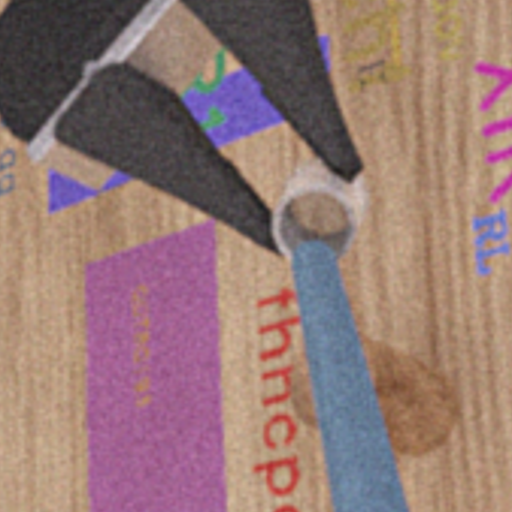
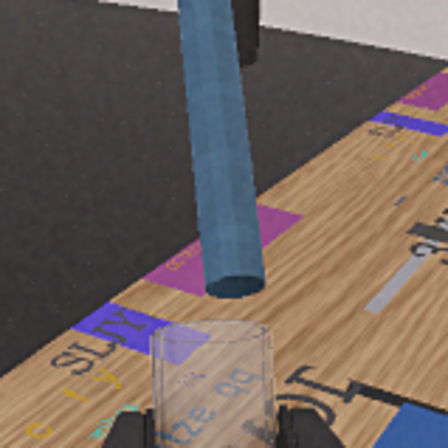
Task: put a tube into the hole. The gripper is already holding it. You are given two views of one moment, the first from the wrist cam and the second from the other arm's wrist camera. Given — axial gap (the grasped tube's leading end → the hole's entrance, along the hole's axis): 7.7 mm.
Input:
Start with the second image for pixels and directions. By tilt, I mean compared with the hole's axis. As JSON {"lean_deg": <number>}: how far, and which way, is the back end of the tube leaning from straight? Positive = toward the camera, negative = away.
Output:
{"lean_deg": -8}

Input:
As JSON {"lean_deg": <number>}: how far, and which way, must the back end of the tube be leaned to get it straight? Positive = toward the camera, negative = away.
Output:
{"lean_deg": 8}

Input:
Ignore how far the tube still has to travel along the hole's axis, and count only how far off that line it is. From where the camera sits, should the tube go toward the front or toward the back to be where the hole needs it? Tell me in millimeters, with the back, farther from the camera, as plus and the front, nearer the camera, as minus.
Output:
-5 mm

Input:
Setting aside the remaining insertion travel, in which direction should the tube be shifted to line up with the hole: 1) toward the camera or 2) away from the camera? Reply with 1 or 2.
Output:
1

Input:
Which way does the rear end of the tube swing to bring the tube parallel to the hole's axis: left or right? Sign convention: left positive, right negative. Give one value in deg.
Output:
-3

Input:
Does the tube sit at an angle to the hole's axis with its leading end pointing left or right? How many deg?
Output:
3° right

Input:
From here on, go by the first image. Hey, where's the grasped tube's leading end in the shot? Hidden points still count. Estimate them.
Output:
(313, 262)

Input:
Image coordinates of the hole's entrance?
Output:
(314, 226)

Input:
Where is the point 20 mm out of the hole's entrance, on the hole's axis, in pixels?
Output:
(306, 246)

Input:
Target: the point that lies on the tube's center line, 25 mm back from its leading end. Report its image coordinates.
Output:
(322, 301)

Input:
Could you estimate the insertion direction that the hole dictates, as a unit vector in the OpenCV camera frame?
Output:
[0.00, -0.28, 0.96]

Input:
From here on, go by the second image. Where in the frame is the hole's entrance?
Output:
(211, 332)

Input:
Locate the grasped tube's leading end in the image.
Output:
(235, 287)

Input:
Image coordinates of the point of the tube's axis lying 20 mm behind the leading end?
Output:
(222, 169)

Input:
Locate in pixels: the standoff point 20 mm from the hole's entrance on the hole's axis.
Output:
(205, 199)

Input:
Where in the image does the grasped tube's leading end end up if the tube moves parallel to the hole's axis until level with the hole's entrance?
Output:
(237, 337)

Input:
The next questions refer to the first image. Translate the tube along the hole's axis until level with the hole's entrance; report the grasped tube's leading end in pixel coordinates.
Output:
(316, 254)

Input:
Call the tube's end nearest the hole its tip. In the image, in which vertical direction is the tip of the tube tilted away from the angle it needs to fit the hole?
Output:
Up

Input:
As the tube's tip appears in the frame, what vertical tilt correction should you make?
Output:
Tip tilted down

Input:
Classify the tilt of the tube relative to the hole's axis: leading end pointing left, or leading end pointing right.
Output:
left
